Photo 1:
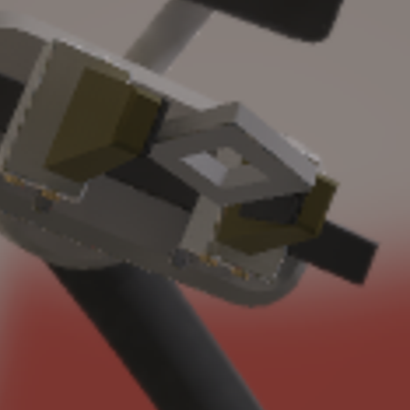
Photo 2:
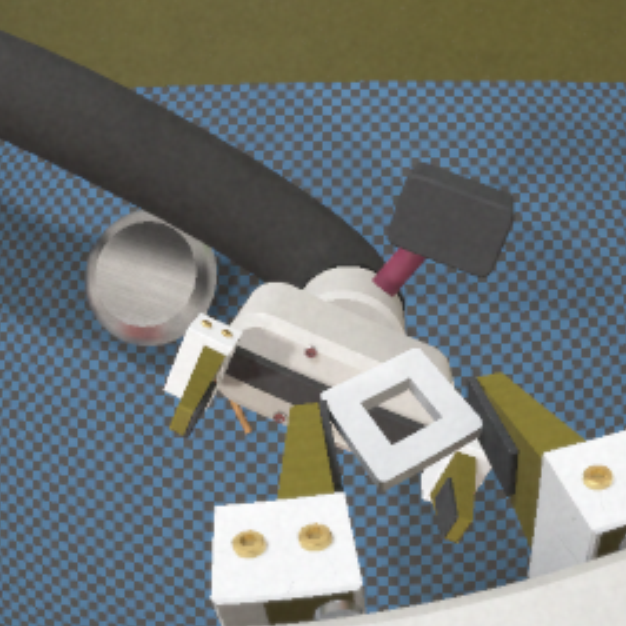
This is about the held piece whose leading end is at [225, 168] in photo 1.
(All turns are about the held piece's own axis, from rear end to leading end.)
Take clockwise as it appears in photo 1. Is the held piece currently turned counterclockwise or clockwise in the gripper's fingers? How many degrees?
clockwise, 21 degrees

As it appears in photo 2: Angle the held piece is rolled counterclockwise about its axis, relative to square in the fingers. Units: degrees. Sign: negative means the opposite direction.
21

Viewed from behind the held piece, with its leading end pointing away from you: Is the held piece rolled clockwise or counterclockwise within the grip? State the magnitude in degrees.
counterclockwise, 21 degrees
